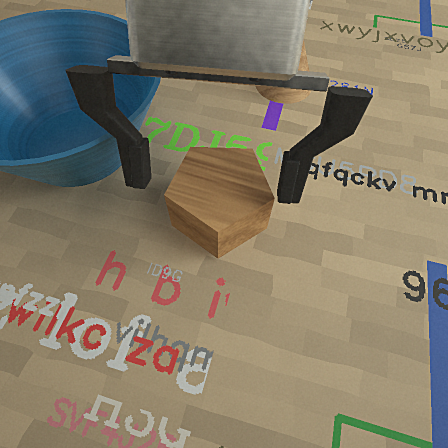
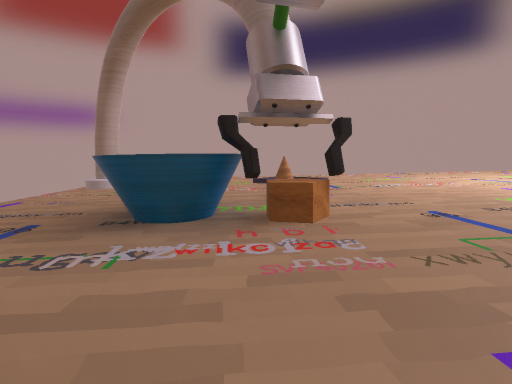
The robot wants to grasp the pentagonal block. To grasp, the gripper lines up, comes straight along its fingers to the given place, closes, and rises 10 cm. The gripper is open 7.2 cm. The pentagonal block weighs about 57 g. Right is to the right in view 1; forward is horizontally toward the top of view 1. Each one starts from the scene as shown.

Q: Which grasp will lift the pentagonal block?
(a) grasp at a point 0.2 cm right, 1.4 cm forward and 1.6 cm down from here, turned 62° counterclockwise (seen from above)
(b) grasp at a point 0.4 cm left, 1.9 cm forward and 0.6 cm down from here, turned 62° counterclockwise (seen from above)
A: (a)
